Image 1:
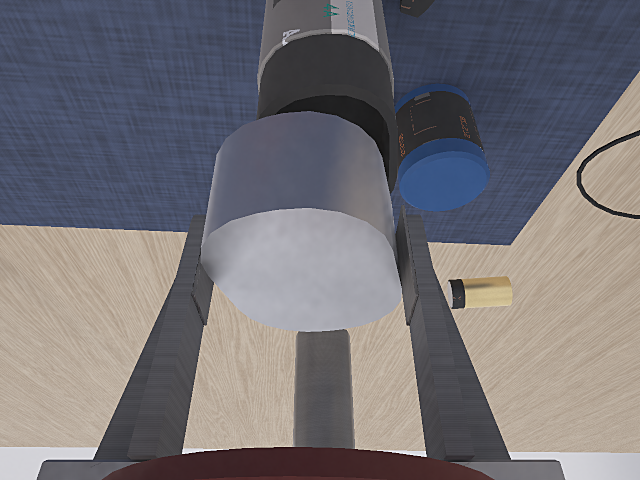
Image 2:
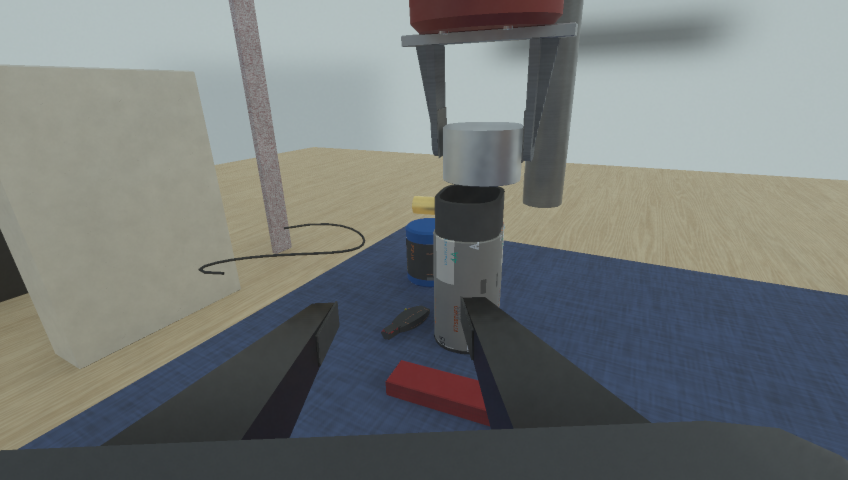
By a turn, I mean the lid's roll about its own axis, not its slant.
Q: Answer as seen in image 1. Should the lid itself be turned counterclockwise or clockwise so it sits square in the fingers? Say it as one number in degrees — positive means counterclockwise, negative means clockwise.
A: -14
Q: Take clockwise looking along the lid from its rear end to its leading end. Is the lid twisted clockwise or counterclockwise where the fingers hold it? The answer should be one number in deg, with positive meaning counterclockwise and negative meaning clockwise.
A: 14
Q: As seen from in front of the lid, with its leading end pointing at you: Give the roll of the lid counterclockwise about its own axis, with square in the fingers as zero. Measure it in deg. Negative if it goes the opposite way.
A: -14
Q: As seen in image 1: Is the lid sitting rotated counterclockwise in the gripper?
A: yes
